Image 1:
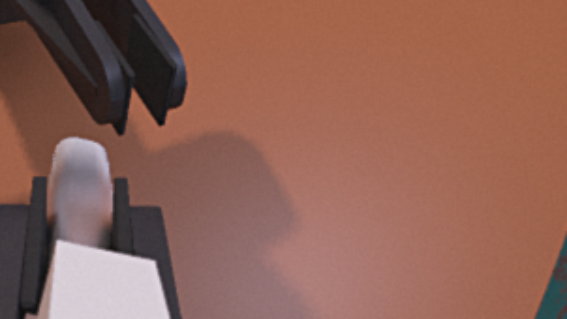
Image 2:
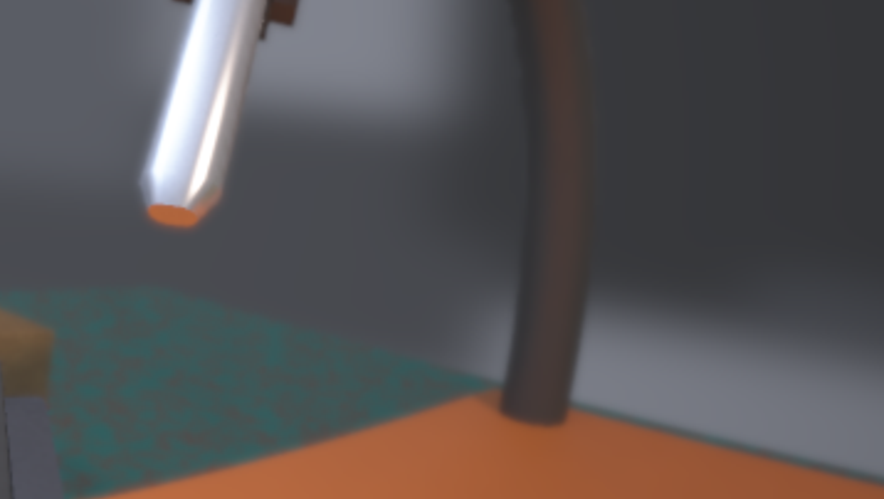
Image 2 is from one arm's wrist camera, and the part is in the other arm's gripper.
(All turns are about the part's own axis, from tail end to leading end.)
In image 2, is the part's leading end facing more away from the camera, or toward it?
Toward
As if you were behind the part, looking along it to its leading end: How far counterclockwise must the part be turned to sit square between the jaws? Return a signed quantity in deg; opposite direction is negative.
13
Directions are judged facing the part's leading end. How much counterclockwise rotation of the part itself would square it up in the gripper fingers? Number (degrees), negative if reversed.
-13
